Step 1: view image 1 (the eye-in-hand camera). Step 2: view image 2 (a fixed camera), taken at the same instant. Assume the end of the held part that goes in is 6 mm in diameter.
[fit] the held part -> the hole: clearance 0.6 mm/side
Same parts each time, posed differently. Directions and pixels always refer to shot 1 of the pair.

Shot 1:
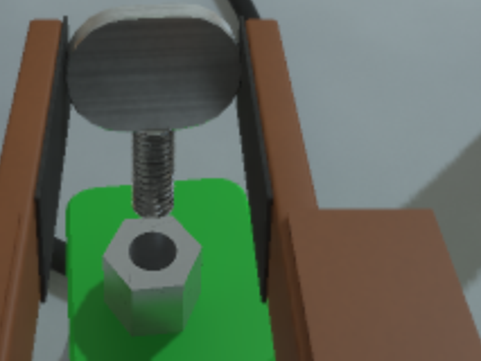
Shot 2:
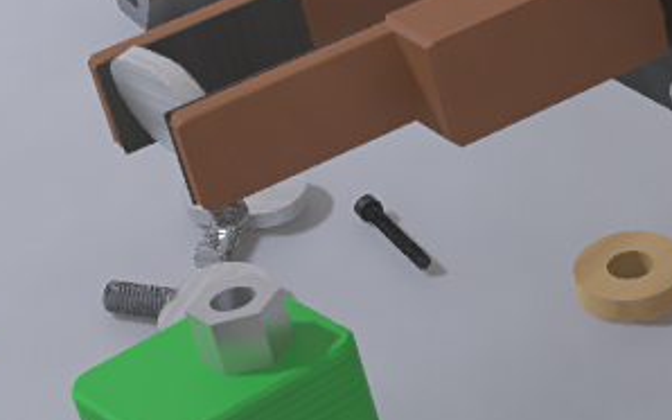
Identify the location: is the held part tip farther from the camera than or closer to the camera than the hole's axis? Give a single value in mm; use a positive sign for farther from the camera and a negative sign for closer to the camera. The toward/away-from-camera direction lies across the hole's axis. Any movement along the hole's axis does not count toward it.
-3.7

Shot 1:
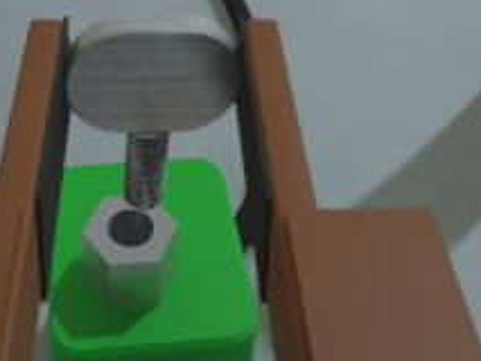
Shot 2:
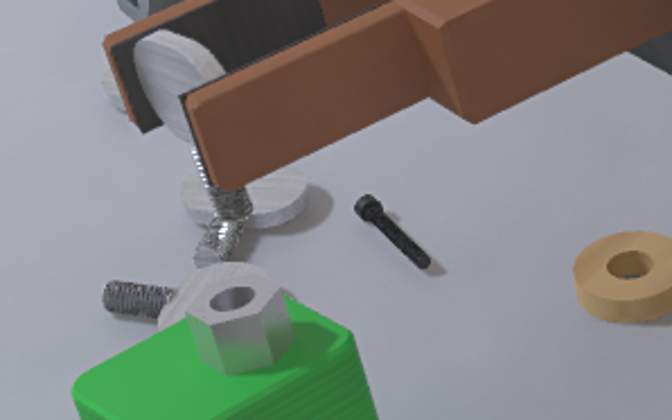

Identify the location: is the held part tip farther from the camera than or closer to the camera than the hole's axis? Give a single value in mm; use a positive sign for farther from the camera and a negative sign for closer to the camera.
-5.0
